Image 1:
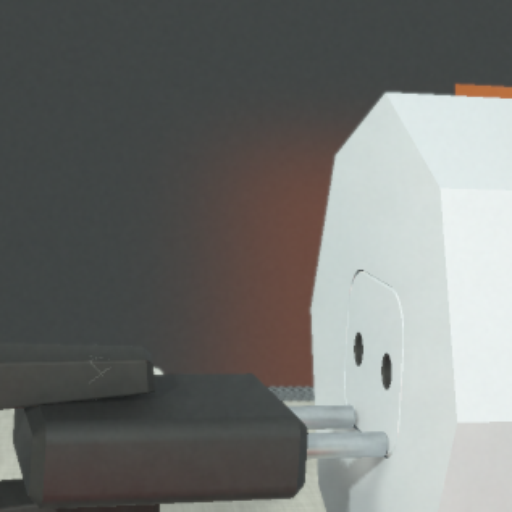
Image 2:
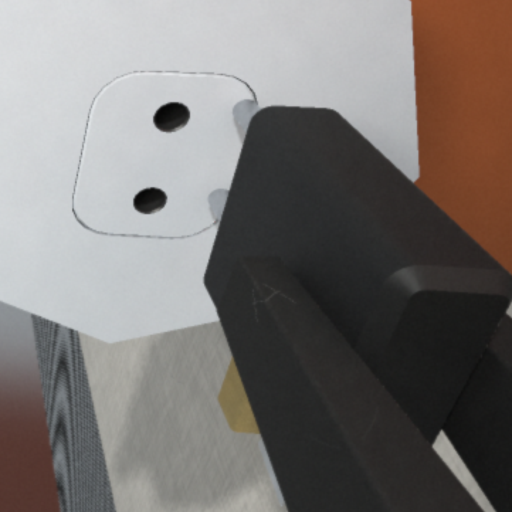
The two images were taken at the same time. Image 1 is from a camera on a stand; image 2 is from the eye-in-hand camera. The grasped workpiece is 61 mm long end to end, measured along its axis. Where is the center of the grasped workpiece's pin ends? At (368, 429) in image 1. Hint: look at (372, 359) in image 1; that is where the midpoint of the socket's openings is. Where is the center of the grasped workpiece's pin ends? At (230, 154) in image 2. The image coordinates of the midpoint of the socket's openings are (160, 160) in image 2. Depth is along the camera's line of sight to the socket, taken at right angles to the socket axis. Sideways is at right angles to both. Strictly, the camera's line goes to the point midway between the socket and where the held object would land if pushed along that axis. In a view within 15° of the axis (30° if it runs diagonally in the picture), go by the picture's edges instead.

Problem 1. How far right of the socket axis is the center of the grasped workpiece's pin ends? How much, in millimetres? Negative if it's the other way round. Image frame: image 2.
11.4

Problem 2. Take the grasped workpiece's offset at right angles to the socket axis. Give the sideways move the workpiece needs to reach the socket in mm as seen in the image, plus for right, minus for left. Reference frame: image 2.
-11.4 mm

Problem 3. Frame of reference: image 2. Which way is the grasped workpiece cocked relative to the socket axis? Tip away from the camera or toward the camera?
away

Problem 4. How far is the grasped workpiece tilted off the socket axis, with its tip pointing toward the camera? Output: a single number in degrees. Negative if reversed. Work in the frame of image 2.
-3
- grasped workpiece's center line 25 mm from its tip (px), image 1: (233, 433)
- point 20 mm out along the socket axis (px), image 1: (264, 360)
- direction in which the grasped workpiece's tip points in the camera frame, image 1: [0.94, 0.05, 0.34]
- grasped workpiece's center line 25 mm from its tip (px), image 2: (284, 230)
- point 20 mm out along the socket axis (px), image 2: (191, 223)
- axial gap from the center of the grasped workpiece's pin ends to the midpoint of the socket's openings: 0.7 mm
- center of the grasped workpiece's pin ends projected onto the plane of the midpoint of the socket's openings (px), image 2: (229, 152)
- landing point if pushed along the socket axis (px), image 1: (372, 429)
